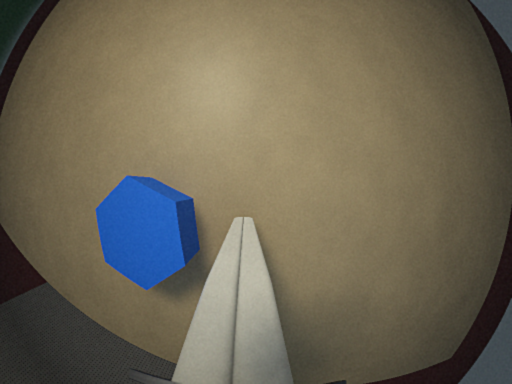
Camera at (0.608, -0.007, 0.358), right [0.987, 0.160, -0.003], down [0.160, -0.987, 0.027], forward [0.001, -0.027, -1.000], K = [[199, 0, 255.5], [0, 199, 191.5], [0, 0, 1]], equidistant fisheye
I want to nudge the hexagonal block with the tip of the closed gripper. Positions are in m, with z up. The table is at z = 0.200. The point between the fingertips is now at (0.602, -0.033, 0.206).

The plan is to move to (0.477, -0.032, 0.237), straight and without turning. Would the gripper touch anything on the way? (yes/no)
yes

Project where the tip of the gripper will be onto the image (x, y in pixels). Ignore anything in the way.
(91, 192)

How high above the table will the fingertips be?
0.037 m

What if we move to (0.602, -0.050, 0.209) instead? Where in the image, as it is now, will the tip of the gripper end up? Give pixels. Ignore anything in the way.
(240, 240)

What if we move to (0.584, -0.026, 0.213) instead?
(220, 206)

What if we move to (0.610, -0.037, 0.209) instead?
(253, 225)
